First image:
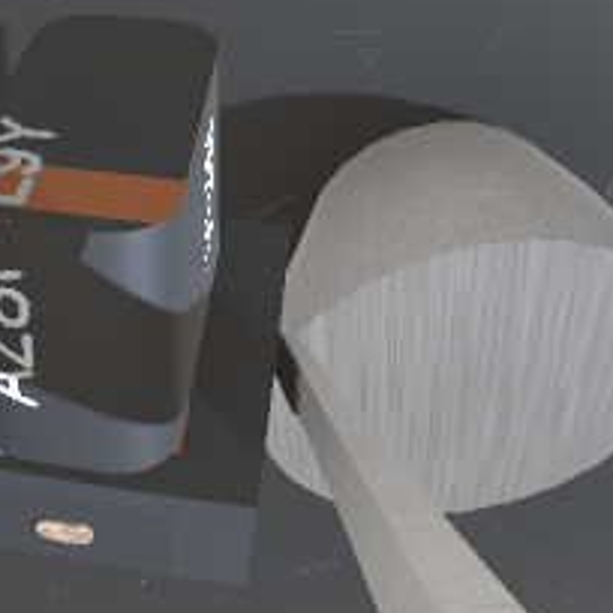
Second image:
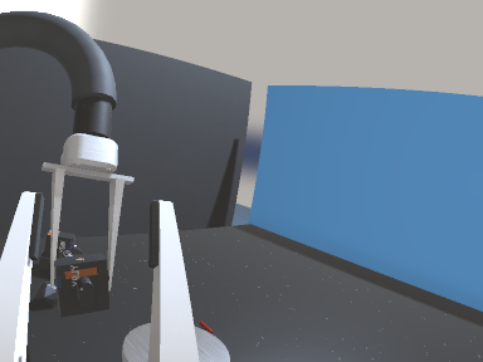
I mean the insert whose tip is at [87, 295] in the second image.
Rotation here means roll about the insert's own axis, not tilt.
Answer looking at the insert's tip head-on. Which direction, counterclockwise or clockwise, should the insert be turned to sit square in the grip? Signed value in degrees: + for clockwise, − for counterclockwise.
+14
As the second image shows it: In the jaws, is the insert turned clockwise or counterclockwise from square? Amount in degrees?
14° counterclockwise
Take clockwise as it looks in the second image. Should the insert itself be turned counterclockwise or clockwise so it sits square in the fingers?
clockwise
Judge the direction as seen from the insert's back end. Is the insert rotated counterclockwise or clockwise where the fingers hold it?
clockwise
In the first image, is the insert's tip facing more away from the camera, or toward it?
away
